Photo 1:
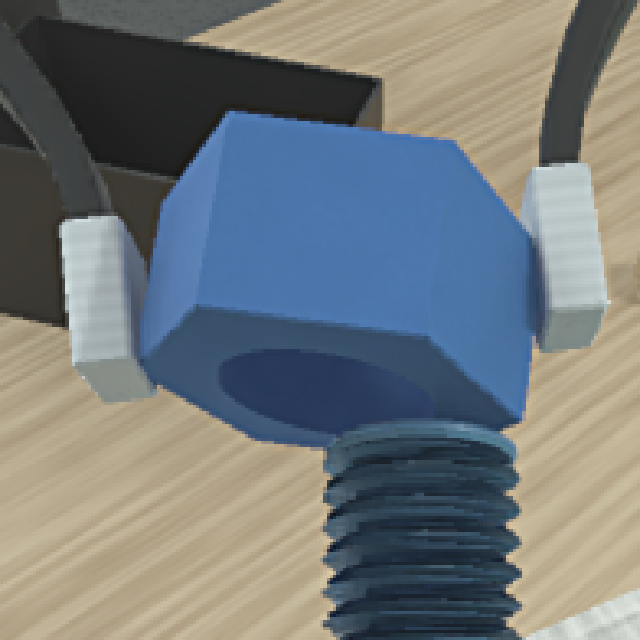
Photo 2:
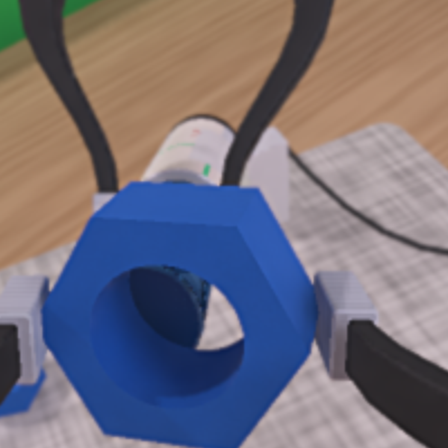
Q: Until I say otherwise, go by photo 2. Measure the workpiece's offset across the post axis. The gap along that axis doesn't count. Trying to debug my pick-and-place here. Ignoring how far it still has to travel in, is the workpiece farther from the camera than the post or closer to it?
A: Closer
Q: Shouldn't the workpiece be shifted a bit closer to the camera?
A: No
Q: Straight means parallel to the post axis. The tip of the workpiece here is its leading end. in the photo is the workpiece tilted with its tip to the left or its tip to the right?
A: right
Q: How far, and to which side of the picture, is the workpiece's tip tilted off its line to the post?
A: 8° to the right
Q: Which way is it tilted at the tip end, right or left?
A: right
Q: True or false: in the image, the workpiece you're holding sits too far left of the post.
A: False
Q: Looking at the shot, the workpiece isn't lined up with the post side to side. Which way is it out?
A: Right
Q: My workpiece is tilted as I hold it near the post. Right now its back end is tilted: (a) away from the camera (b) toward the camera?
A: a
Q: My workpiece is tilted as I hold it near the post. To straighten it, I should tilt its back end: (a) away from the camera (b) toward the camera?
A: b
